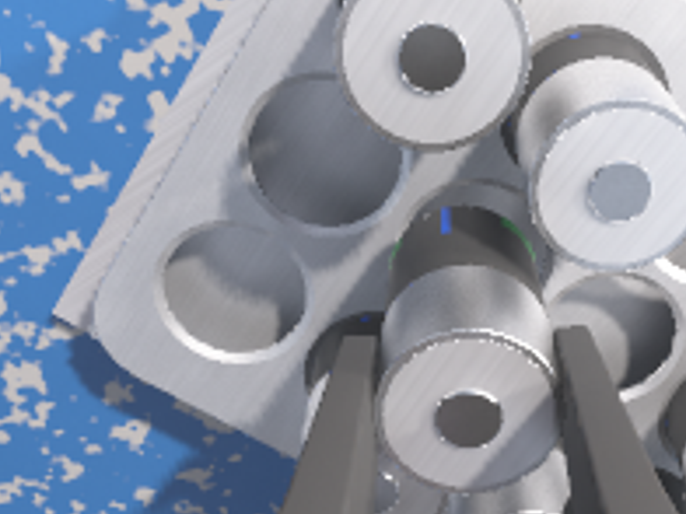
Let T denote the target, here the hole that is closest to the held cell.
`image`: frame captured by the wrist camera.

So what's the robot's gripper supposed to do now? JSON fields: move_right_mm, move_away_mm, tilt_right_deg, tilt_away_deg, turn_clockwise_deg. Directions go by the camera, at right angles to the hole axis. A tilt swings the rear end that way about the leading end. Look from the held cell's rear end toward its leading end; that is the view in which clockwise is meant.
{"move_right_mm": 3.3, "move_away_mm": 0.8, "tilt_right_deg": 1, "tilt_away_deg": 2, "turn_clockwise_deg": 0}
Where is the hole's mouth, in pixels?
(475, 254)
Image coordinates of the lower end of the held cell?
(462, 275)
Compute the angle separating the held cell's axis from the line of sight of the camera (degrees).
23
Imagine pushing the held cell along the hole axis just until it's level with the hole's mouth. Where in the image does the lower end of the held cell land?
(461, 252)
